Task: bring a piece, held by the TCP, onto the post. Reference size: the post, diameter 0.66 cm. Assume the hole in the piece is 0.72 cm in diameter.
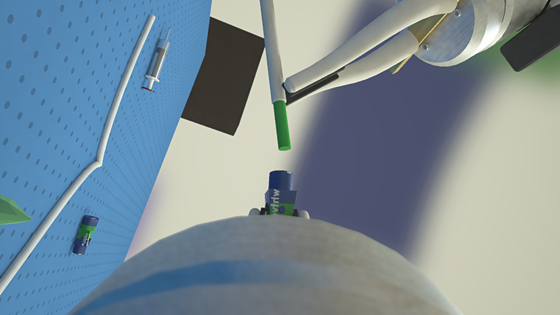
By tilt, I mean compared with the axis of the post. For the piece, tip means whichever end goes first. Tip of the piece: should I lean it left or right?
Left.
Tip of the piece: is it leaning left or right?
Right.
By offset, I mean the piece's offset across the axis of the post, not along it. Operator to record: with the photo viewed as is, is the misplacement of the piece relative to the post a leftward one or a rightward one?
Leftward
